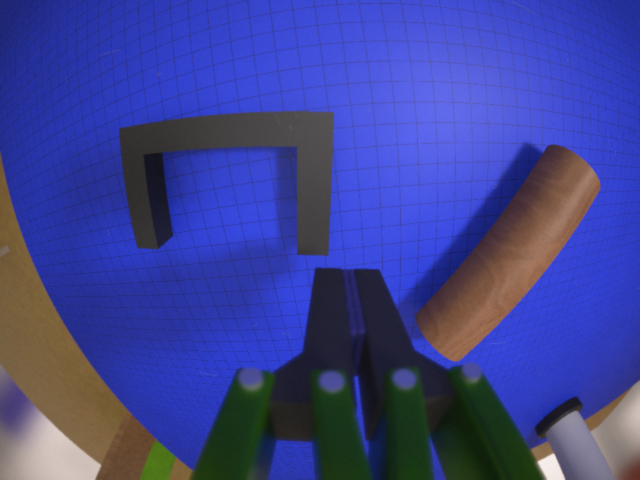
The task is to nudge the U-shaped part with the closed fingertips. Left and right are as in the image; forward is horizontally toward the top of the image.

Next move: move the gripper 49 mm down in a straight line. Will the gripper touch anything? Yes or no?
Yes
